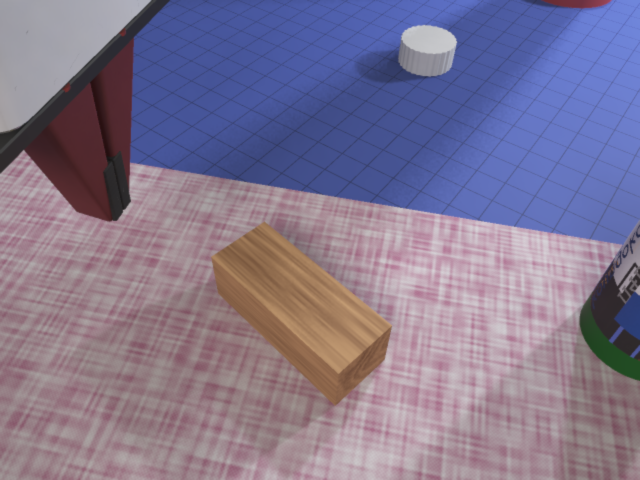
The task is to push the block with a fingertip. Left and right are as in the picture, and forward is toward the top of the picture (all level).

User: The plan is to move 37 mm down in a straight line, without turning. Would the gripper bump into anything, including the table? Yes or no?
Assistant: No
